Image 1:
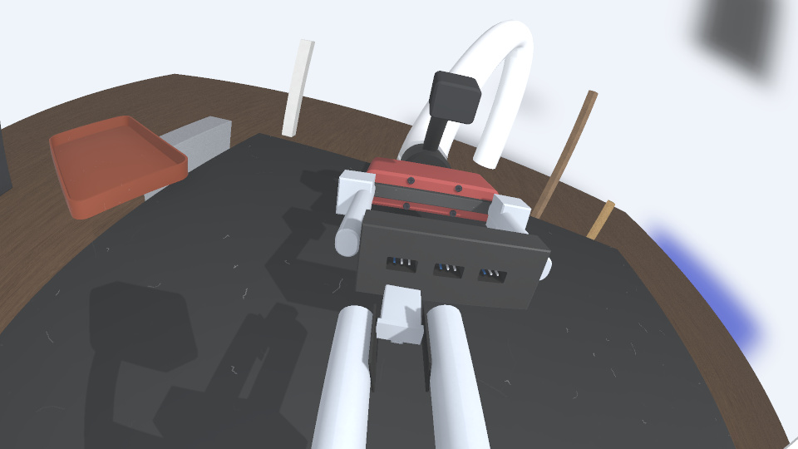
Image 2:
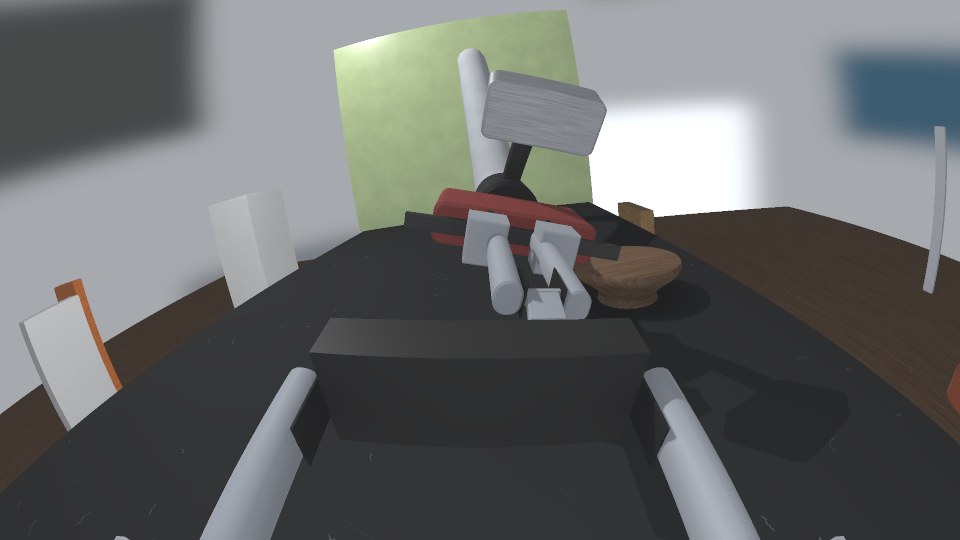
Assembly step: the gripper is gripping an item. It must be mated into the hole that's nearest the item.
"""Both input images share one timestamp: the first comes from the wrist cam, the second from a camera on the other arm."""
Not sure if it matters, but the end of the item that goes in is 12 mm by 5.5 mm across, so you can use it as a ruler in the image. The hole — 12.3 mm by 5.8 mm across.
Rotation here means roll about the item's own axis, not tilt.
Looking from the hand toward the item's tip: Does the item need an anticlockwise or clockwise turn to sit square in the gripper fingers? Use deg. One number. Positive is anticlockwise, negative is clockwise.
10.6
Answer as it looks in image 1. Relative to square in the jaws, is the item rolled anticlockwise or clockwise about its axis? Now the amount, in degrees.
clockwise, 10.6 degrees
